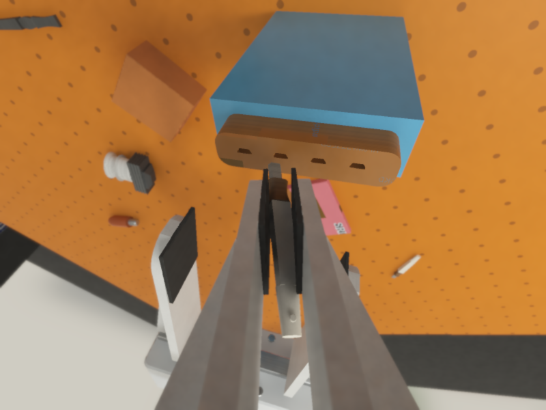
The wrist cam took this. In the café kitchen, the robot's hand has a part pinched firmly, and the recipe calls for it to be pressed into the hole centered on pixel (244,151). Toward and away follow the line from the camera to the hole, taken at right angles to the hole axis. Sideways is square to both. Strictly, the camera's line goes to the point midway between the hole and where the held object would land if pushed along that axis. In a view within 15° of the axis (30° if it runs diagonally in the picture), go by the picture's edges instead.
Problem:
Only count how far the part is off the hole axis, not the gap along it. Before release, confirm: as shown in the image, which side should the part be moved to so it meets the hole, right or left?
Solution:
Left
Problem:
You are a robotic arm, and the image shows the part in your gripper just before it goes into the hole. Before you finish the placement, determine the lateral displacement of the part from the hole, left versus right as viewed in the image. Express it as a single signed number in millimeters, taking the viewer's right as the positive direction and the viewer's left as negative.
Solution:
+13 mm
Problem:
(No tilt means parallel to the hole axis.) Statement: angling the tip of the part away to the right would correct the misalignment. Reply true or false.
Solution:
true
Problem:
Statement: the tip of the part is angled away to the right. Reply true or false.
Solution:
false
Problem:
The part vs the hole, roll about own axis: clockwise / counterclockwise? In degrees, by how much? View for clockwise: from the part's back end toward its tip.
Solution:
clockwise, 19.5°
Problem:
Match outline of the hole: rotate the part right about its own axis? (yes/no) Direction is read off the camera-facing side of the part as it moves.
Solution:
no
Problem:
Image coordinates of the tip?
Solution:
(275, 164)
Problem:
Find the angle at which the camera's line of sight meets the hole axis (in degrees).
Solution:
42.4°
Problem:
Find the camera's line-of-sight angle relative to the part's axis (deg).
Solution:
46.5°
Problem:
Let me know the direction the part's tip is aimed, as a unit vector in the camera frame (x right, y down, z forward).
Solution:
[-0.08, -0.82, 0.57]
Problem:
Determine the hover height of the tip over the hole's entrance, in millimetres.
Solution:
3 mm
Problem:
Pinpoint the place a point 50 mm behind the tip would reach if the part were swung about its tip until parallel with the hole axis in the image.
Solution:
(232, 284)
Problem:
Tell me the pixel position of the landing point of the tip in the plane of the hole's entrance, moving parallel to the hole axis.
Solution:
(277, 158)
